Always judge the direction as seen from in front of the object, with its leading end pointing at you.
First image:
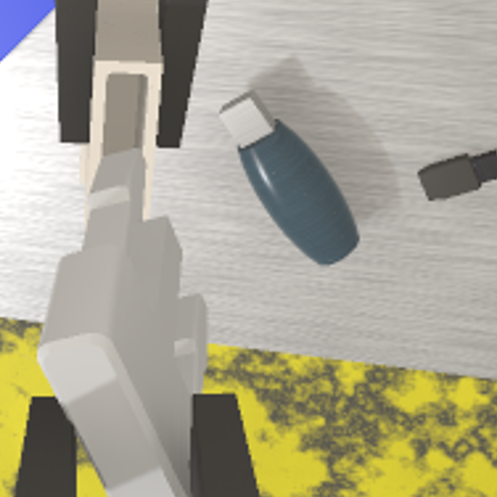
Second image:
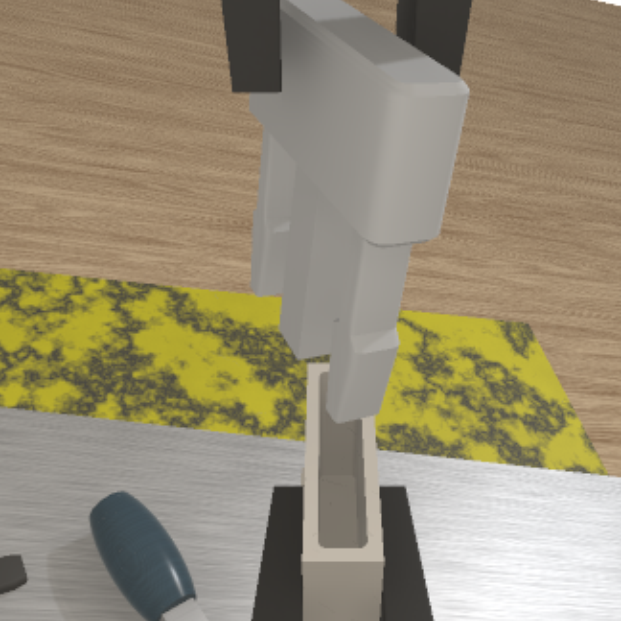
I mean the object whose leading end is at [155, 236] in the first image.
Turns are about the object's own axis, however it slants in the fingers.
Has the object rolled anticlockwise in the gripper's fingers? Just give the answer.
no
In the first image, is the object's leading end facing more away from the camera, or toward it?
away
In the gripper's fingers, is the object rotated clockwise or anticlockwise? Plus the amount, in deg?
20.7° clockwise
